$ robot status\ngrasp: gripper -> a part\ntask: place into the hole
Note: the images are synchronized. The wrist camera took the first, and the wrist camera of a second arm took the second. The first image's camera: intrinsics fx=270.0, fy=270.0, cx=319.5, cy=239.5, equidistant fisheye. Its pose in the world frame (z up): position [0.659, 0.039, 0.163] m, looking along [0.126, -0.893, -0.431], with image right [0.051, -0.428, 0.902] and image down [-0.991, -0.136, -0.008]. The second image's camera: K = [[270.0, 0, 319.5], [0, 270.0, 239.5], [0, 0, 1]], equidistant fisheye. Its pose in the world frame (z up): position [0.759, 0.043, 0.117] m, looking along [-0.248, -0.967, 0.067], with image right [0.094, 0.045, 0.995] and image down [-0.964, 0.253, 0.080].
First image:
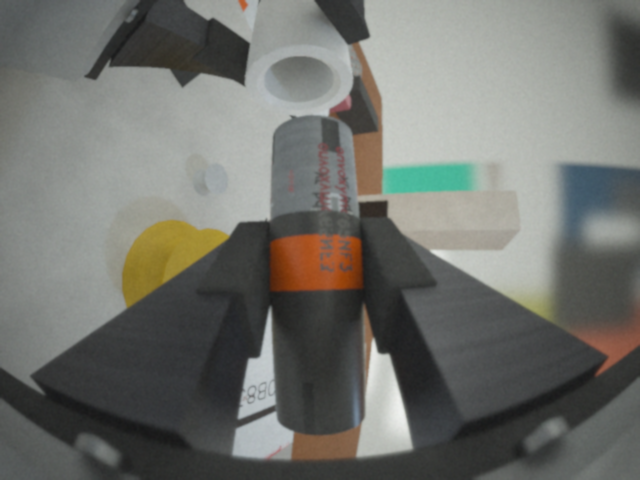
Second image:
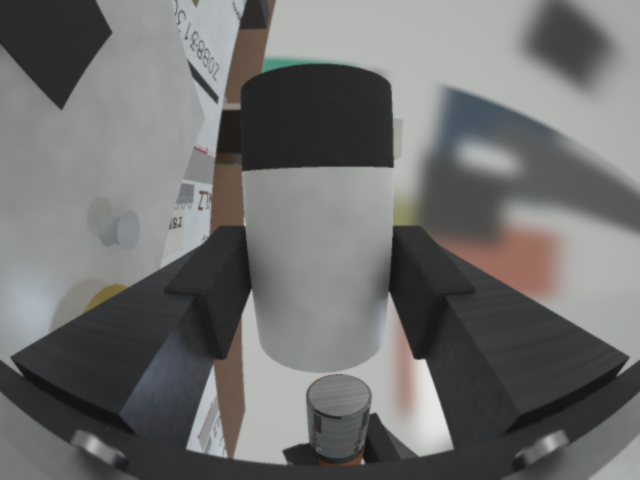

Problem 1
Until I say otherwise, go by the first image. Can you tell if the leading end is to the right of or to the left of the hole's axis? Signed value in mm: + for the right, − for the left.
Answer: 3

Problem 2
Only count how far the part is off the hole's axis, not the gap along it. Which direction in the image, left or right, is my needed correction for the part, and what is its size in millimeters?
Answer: Left, 3 mm

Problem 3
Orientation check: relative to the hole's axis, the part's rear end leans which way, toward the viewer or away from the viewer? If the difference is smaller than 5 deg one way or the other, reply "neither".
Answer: neither

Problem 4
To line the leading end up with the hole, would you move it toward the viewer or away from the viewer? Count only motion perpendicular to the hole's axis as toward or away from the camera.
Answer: Away
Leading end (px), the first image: (312, 137)
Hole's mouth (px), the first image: (299, 85)
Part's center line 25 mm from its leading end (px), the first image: (314, 228)
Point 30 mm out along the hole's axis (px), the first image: (301, 166)
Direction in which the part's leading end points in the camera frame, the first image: [-0.03, -0.98, 0.20]
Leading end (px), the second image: (338, 394)
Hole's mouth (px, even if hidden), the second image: (321, 332)
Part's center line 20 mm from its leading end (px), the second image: (337, 430)
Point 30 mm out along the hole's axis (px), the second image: (323, 402)
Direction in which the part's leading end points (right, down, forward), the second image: [-0.01, -0.97, -0.23]
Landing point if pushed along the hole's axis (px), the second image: (340, 336)
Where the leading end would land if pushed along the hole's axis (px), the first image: (309, 75)
